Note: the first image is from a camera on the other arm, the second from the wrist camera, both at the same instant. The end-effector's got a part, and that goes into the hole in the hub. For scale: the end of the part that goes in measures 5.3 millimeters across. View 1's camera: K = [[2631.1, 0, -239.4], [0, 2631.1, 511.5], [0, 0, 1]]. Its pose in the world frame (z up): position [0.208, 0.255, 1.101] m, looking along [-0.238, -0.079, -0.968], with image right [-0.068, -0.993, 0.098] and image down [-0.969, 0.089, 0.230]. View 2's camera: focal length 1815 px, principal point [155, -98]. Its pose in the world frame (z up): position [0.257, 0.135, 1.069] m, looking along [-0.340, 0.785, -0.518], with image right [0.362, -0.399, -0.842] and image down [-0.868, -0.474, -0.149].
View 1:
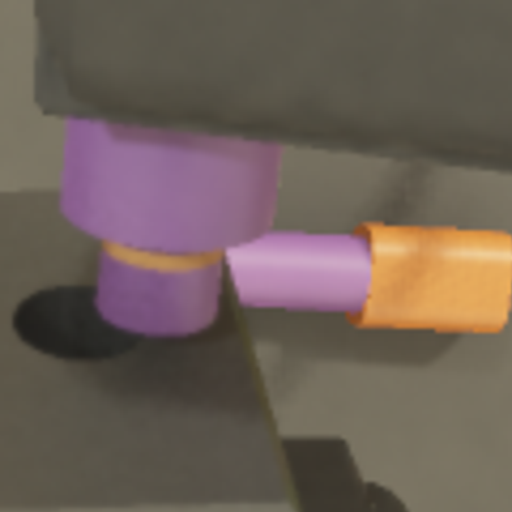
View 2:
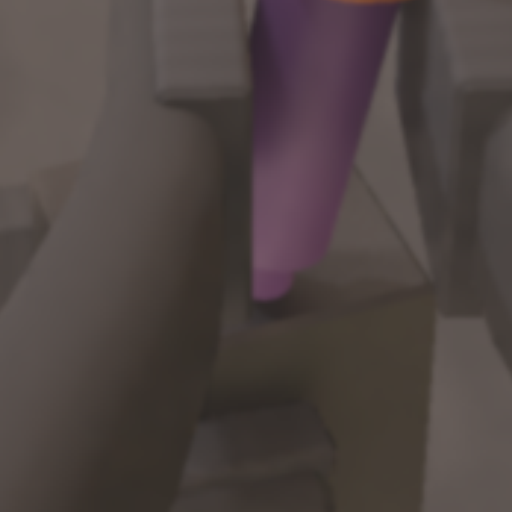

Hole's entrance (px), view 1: [79, 322]
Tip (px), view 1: [155, 312]
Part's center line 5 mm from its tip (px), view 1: [166, 207]
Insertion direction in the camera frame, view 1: [0.02, 0.78, 0.62]
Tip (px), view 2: [257, 275]
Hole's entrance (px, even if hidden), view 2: [256, 256]
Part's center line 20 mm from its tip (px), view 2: [310, 67]
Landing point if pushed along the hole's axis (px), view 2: [257, 287]
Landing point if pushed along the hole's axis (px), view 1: [153, 334]
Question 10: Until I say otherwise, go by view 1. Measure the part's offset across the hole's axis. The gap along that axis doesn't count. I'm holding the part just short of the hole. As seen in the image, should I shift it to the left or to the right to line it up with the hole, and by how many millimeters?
To the left, 3 mm
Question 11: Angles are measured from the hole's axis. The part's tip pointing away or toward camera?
toward
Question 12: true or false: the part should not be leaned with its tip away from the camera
false
